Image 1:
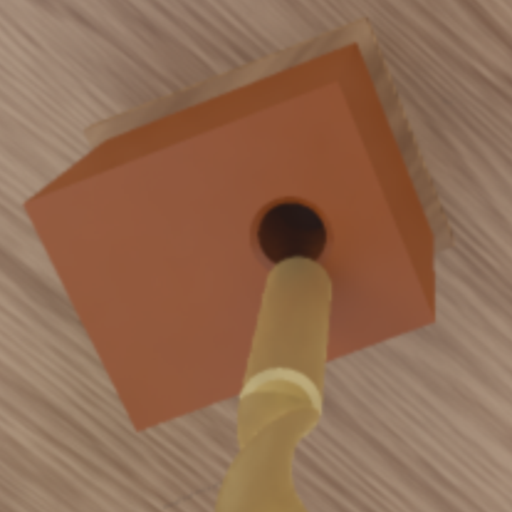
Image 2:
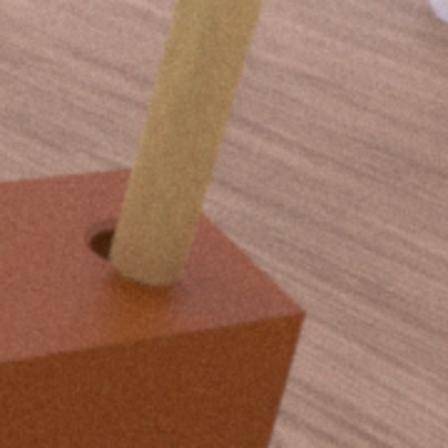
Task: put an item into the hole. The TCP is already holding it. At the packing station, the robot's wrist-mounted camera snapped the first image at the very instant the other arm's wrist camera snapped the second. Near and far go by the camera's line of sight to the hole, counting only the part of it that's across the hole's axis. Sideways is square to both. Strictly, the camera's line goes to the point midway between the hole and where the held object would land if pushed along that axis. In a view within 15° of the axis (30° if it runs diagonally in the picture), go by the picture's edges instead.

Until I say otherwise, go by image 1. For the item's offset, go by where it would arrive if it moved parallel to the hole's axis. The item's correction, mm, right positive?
-4 mm
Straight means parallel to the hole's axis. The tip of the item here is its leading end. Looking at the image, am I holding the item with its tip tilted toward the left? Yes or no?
Yes
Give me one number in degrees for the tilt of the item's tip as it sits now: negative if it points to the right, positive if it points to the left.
+3.1°
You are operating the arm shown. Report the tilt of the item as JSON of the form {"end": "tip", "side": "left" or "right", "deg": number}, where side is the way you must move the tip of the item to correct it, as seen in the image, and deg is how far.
{"end": "tip", "side": "right", "deg": 3.1}
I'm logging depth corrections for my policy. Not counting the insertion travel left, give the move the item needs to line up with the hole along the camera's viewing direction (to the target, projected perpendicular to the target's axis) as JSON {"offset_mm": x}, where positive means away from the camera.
{"offset_mm": -7}
